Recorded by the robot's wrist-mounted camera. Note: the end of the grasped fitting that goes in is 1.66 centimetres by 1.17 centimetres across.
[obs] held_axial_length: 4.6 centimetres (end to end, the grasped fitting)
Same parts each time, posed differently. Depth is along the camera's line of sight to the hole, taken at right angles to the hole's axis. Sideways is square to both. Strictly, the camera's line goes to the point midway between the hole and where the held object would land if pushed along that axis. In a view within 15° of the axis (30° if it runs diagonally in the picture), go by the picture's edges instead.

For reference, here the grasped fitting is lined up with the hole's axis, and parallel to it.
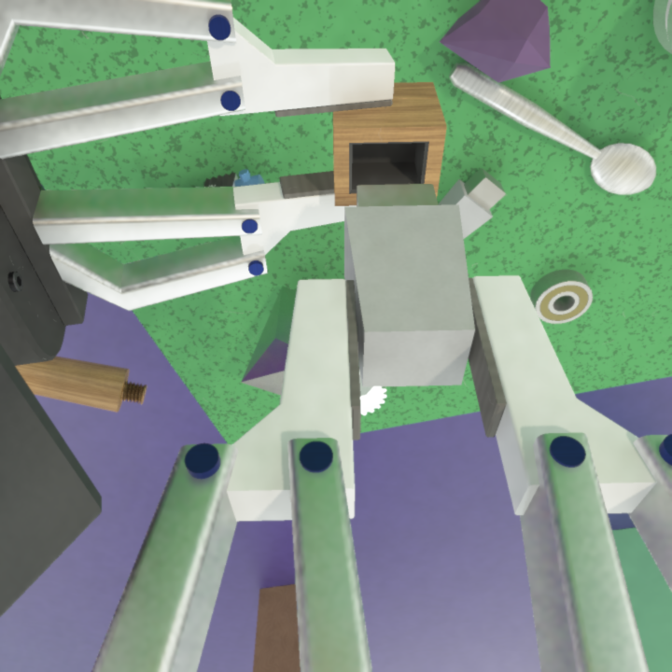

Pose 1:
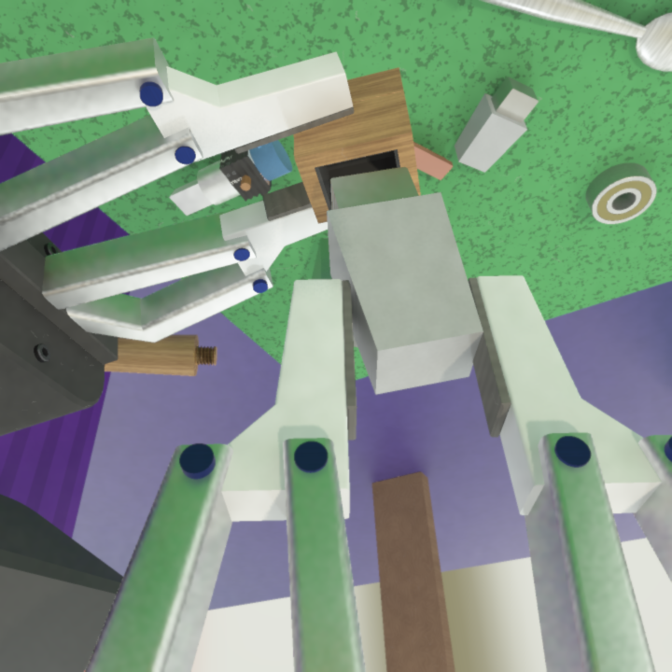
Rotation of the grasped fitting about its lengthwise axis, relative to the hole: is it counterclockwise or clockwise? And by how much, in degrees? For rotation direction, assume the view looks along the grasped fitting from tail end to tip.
Clockwise, 11.2 degrees
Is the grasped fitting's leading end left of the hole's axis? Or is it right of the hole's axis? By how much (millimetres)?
Right, 1.2 mm
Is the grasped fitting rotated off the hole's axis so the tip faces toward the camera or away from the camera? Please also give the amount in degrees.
Away, 1.4 degrees
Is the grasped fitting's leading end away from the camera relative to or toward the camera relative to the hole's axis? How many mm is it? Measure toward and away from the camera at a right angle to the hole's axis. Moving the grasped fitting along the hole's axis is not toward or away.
Toward, 3.6 mm
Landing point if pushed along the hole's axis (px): [364, 168]

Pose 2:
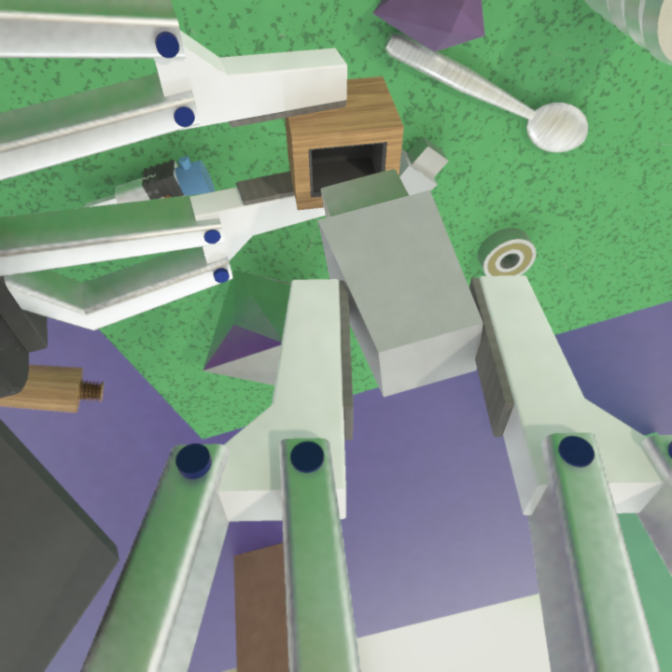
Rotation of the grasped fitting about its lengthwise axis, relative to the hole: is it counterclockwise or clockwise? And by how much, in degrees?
Counterclockwise, 7.2 degrees
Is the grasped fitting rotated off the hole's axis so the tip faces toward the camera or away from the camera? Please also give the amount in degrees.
Toward, 2.1 degrees
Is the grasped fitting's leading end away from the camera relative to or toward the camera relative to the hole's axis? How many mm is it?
Toward, 4.2 mm
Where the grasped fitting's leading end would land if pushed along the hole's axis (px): [347, 155]

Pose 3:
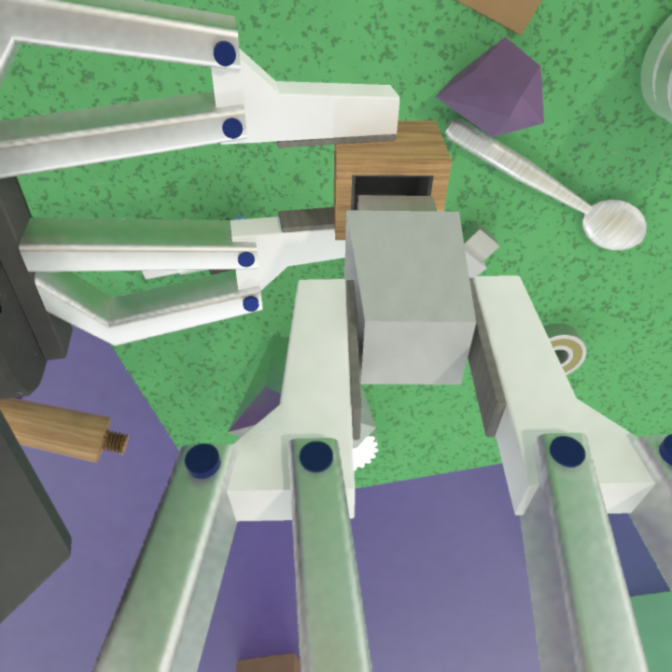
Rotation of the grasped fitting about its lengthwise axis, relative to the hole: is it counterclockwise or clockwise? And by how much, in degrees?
0.0 degrees
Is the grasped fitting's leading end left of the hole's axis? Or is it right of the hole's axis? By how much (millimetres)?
0.0 mm
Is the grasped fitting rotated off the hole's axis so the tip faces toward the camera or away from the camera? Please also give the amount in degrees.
0.0 degrees
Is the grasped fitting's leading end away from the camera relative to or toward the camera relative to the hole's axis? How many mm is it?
0.0 mm
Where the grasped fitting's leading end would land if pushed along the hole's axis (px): [390, 202]

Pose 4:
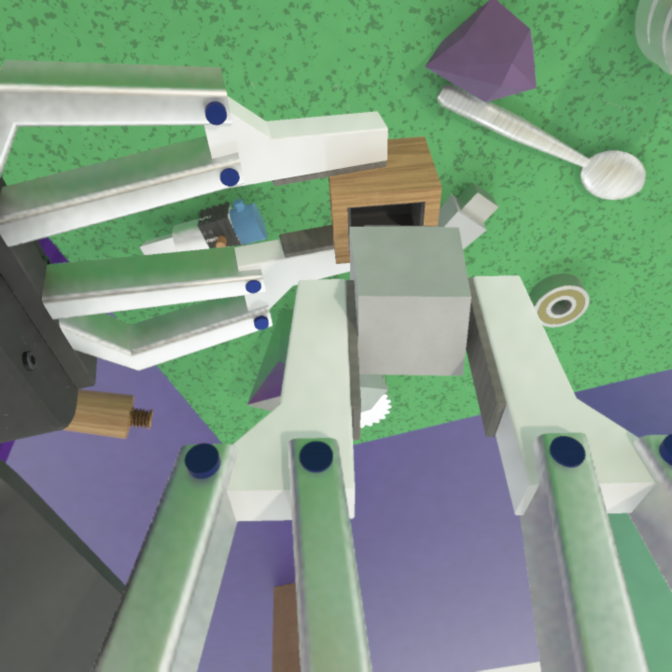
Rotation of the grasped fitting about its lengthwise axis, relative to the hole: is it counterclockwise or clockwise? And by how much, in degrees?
Clockwise, 2.2 degrees
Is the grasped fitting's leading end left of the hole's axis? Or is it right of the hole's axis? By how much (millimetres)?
Right, 2.2 mm
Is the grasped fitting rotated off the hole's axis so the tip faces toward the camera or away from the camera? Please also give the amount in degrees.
Away, 21.8 degrees
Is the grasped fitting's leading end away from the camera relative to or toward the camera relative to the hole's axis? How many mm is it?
Toward, 0.8 mm
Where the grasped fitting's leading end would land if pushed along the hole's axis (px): [393, 223]

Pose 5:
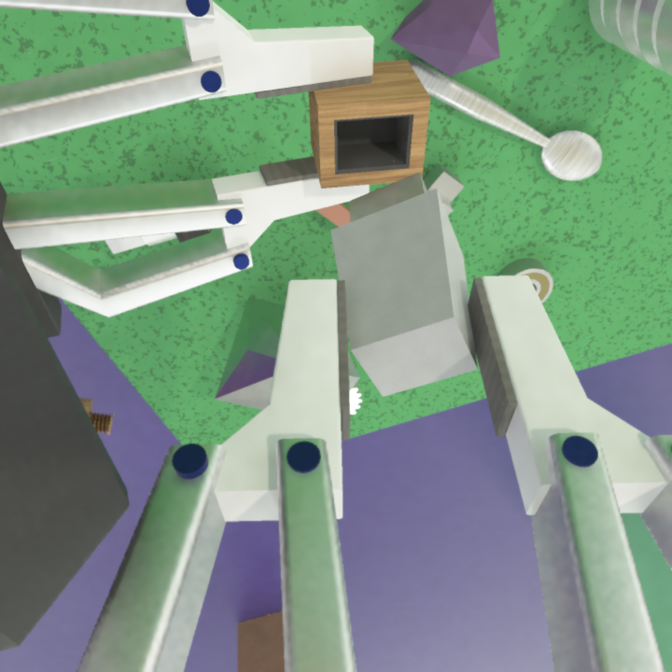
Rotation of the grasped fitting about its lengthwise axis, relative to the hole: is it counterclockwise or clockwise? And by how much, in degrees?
Counterclockwise, 24.6 degrees
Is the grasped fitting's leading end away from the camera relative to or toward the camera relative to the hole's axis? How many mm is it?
Away, 5.4 mm
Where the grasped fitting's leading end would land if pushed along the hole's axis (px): [377, 164]

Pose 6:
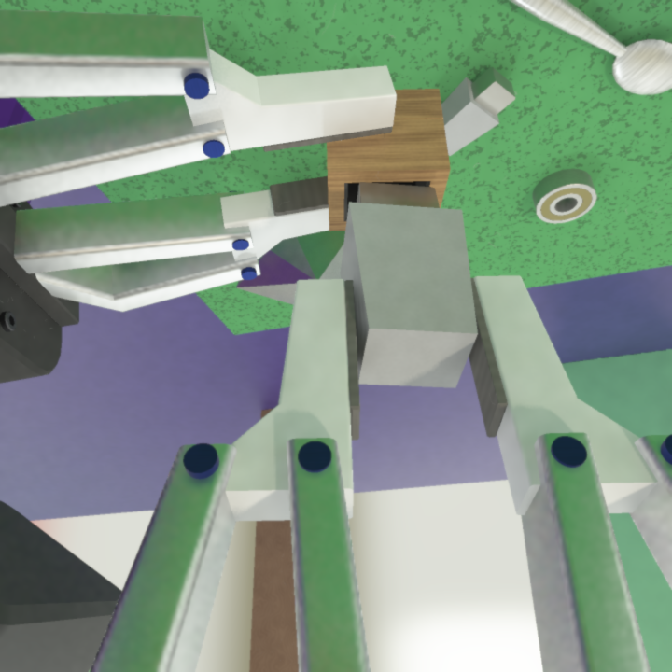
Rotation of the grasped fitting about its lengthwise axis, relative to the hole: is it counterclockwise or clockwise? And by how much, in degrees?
Clockwise, 5.9 degrees
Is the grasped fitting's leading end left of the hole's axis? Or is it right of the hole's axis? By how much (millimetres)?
Right, 1.6 mm
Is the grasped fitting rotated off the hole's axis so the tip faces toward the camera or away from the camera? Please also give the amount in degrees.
Away, 17.6 degrees
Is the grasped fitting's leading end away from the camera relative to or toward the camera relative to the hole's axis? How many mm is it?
Toward, 1.1 mm
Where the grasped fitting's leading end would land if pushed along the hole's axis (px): [392, 198]

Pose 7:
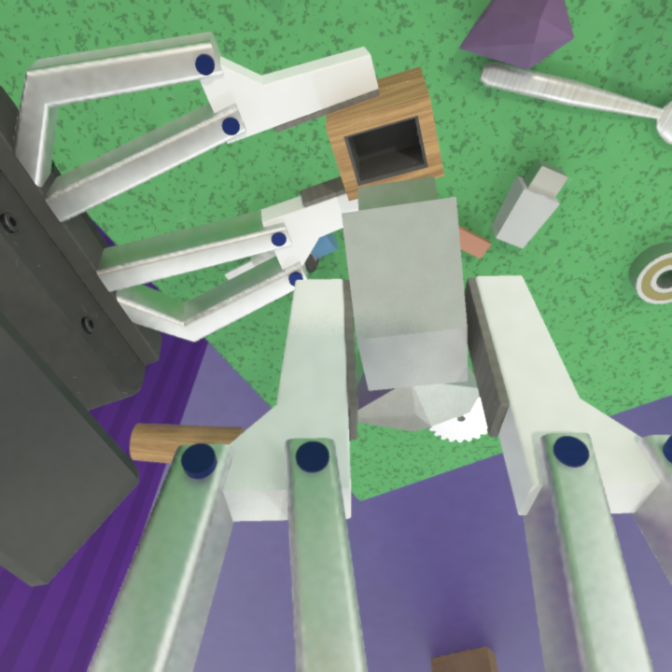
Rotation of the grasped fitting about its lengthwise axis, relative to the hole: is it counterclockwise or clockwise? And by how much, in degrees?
Clockwise, 6.5 degrees
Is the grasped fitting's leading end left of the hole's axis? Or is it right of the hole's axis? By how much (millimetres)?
Right, 1.1 mm
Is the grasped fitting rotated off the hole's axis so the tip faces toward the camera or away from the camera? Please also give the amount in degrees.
Toward, 7.5 degrees
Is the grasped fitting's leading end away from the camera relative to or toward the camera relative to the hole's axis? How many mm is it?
Away, 1.4 mm
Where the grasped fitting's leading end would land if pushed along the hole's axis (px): [391, 156]
